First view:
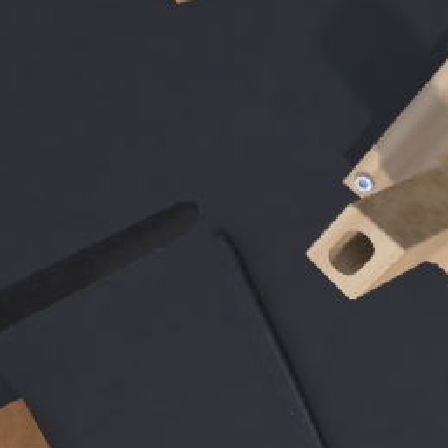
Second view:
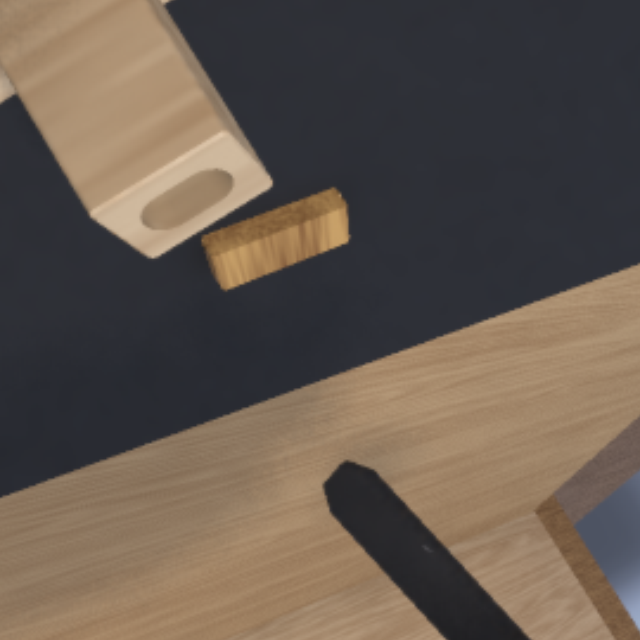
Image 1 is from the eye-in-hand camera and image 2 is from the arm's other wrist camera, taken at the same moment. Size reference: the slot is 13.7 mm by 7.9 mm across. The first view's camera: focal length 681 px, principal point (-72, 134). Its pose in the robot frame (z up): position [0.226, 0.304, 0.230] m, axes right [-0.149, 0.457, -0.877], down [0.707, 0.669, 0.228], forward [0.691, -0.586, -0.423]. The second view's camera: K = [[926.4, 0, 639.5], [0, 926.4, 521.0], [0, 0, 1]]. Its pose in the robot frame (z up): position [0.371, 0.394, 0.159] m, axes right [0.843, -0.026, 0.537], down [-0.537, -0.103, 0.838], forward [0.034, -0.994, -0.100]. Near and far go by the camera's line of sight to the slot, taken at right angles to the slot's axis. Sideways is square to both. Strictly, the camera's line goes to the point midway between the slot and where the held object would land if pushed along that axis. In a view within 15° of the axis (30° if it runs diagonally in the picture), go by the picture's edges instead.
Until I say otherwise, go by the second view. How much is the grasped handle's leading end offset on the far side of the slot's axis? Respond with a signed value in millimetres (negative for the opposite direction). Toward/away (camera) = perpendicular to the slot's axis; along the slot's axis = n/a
22.5
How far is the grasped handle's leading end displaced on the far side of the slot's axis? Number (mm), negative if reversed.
22.5
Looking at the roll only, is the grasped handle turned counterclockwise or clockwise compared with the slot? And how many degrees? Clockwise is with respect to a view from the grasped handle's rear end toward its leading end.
17° counterclockwise
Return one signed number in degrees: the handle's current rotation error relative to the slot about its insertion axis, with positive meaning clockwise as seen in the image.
-17
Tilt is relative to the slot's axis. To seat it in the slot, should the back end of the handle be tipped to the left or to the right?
left
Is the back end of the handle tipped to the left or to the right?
right
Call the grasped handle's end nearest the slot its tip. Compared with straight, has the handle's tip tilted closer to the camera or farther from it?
Farther from the camera.
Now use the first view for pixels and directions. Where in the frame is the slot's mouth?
(350, 252)
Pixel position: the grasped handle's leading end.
(194, 212)
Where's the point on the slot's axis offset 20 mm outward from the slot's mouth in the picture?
(297, 278)
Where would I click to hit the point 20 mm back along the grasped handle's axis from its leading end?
(125, 247)
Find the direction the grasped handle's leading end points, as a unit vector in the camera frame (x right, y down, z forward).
[0.89, -0.36, 0.28]
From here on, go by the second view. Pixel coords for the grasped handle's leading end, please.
(336, 473)
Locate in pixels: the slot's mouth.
(187, 200)
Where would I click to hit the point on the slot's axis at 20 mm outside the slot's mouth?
(259, 317)
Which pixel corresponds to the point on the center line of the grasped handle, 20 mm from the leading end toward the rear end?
(420, 565)
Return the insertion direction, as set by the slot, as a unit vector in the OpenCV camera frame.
[-0.54, -0.84, 0.10]
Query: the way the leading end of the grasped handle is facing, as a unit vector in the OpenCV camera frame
[-0.69, -0.72, 0.09]
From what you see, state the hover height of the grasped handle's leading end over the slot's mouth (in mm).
37.2
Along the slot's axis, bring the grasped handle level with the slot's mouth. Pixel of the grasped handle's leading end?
(219, 282)
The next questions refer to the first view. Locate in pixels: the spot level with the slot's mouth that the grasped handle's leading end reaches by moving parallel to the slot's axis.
(297, 172)
